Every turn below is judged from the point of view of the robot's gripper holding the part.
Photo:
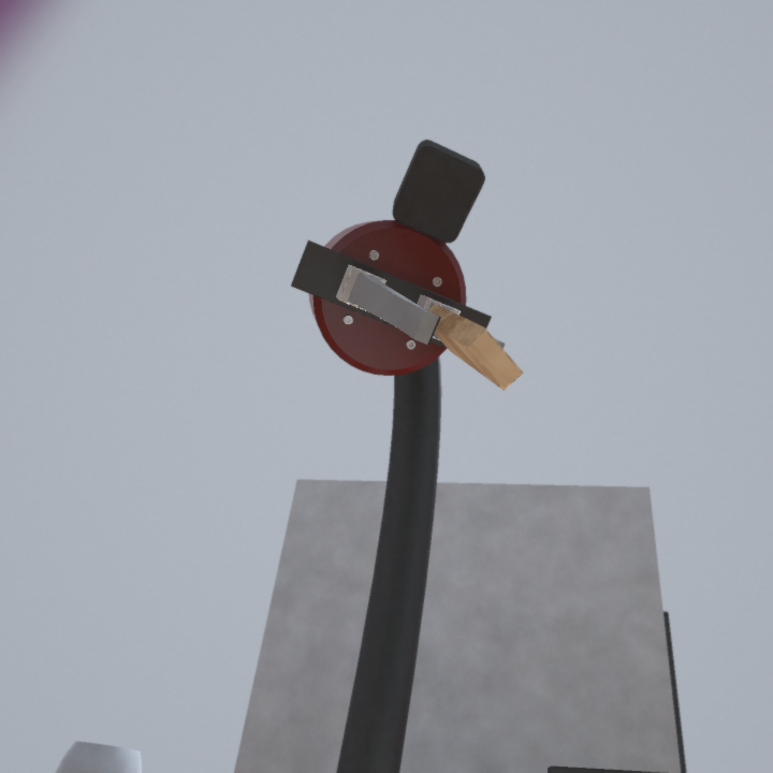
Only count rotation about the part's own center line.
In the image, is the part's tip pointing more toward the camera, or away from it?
toward
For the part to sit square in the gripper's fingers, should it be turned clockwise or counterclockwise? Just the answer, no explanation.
clockwise
